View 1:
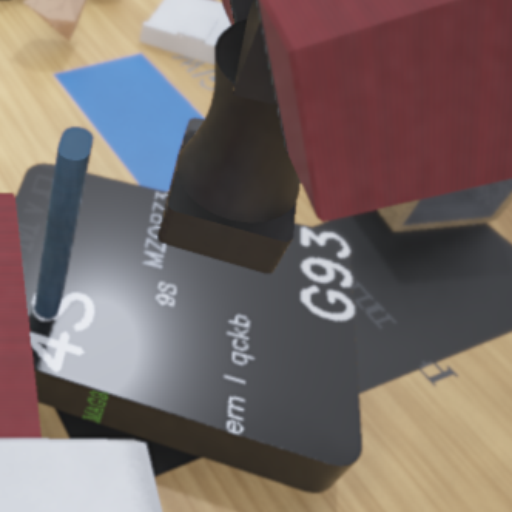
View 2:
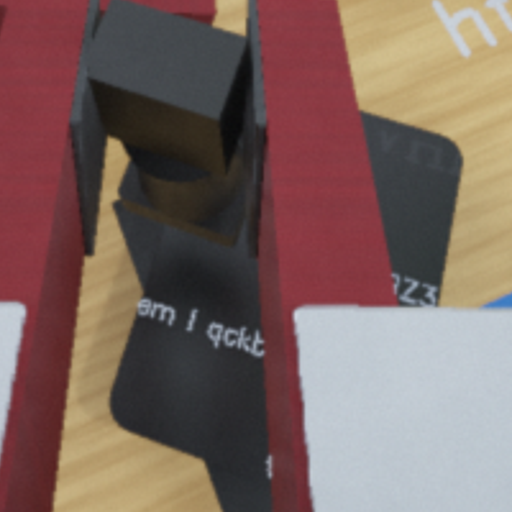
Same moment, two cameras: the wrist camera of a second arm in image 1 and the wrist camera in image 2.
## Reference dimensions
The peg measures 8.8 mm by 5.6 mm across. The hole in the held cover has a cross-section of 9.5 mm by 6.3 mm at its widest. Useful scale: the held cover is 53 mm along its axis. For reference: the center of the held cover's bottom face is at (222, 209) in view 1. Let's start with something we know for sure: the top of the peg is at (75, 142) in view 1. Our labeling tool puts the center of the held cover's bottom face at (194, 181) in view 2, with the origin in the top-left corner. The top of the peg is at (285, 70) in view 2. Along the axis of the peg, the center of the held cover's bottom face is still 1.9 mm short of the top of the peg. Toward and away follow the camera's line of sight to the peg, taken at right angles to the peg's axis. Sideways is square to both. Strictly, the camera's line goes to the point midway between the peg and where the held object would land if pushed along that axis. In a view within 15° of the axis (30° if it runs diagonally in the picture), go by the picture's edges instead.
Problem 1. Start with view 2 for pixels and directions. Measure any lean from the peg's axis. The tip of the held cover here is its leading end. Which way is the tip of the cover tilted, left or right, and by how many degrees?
Right, 4 degrees
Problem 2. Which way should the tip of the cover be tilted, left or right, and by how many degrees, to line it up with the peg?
Left, 4 degrees
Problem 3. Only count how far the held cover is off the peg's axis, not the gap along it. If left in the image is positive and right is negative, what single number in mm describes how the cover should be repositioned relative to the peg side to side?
-12.9 mm
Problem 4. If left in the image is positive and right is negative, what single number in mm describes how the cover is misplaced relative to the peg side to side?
+12.9 mm
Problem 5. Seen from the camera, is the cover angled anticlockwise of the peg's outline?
No
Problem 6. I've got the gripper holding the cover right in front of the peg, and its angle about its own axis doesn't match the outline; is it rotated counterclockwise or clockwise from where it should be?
It's rotated 2° clockwise from where it should be.
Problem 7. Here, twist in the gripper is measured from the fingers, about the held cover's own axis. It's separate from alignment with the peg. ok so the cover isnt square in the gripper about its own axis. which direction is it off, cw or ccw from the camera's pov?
cw
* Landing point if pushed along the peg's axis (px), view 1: (218, 217)
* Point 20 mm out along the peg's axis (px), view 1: (91, 47)
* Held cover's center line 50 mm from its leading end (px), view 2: (165, 63)
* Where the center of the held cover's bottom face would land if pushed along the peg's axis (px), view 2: (194, 184)
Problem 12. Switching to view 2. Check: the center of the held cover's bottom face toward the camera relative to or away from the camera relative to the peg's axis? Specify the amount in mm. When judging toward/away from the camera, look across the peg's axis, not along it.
Toward, 22.8 mm
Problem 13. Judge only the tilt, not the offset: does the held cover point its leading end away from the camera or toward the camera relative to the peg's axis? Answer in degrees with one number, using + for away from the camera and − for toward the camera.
-1
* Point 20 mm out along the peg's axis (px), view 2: (295, 24)
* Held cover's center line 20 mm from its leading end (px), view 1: (262, 116)
